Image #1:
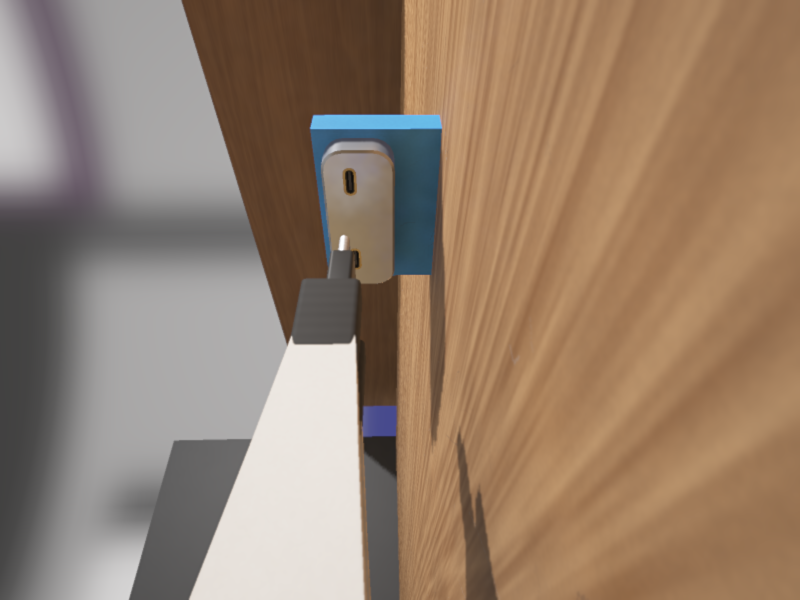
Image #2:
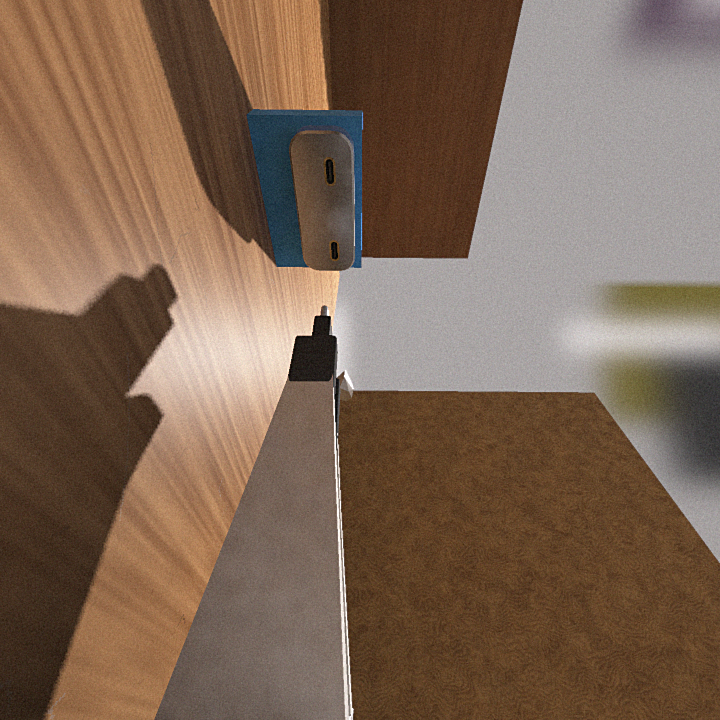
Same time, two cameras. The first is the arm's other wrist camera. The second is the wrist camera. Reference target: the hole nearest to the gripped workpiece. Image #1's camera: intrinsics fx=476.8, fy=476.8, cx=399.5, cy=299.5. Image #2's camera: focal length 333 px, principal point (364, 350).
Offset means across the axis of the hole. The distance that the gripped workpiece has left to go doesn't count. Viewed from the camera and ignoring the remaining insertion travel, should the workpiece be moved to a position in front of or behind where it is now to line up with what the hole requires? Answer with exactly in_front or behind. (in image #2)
in_front
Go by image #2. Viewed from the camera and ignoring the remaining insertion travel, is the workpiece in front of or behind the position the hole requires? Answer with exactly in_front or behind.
behind
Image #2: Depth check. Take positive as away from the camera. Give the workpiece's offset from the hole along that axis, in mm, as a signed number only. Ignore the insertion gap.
+4.3
